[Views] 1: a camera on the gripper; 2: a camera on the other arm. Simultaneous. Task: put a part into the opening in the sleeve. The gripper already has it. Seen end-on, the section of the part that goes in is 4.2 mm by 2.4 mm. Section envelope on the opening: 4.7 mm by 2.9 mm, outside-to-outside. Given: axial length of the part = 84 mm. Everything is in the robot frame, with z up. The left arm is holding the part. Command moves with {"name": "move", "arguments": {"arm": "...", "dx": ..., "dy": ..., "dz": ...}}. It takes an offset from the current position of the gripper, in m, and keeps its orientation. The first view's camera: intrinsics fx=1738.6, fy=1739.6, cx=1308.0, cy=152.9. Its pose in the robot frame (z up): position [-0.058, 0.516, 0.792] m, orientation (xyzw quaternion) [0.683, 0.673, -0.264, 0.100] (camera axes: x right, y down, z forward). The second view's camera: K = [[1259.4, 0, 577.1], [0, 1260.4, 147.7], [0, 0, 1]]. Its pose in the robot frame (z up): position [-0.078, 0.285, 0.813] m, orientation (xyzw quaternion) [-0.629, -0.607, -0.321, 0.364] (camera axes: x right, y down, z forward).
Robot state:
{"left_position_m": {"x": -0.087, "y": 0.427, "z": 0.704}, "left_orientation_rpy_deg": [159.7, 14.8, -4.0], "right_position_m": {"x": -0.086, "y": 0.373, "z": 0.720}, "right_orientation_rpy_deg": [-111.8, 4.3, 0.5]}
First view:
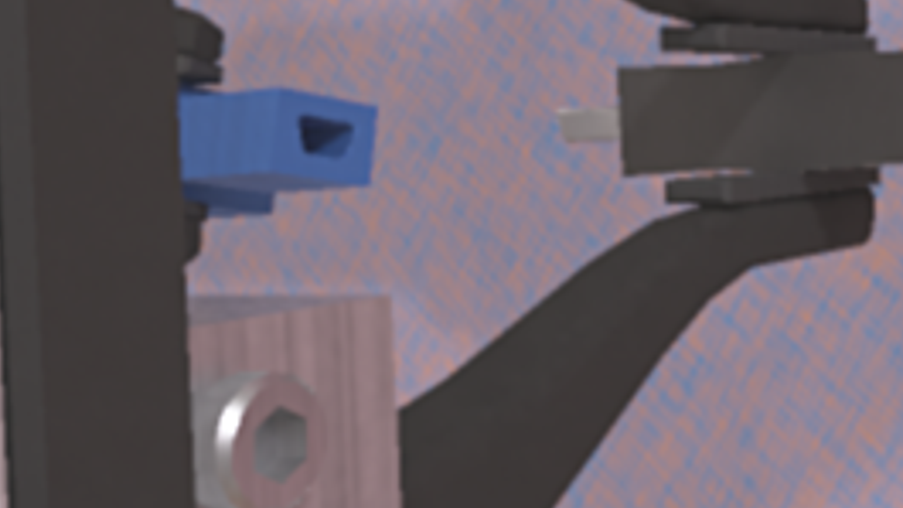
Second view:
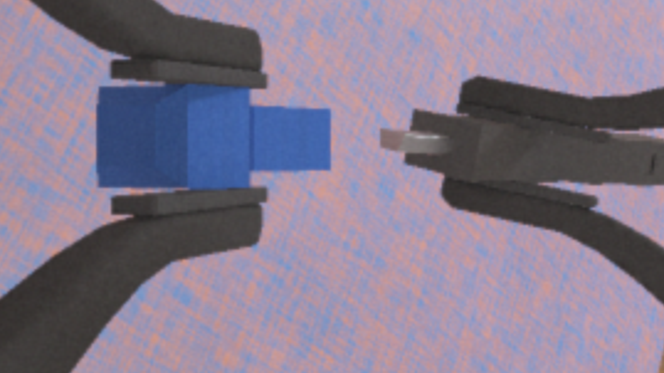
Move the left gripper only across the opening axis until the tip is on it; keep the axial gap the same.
{"name": "move", "arguments": {"arm": "left", "dx": 0.001, "dy": 0.000, "dz": 0.004}}
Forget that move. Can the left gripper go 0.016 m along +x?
{"name": "move", "arguments": {"arm": "left", "dx": 0.016, "dy": 0.000, "dz": 0.000}}
